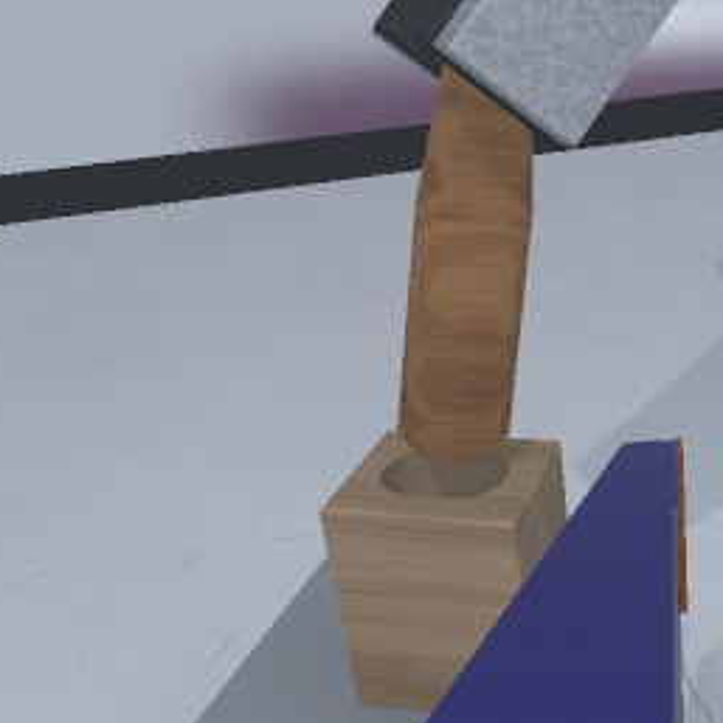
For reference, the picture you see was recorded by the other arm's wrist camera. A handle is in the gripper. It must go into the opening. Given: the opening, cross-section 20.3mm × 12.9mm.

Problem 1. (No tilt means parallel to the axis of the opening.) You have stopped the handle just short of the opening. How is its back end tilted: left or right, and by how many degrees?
Right, 12°
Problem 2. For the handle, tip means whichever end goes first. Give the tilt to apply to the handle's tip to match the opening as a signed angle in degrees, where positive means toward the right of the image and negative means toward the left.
+12°
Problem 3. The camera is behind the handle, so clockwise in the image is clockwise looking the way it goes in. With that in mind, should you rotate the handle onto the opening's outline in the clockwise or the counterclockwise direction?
Rotate it in the clockwise direction.
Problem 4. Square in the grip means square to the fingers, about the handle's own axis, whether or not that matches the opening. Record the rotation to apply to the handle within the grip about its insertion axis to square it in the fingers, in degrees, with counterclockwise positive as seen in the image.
+14°
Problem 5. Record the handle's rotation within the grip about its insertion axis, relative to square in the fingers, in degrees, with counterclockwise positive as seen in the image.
-14°
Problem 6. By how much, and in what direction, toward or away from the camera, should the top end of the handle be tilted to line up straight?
5° toward the camera
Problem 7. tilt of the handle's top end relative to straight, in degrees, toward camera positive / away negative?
-5°
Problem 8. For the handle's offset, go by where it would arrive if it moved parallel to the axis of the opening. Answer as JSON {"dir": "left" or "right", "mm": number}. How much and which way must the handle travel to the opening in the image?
{"dir": "left", "mm": 1.5}
